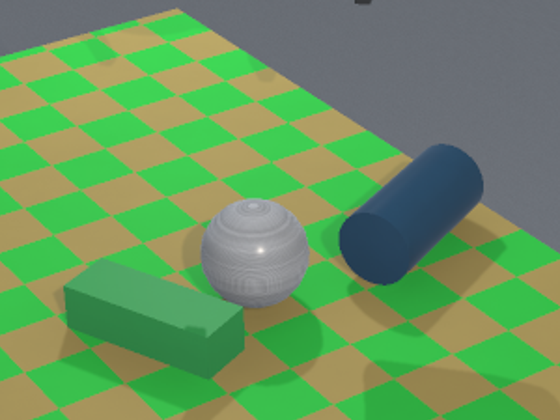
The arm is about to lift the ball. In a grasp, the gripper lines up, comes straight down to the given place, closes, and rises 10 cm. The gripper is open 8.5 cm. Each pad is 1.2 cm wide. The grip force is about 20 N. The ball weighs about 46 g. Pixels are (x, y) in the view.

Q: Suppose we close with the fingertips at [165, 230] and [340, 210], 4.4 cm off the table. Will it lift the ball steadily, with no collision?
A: No
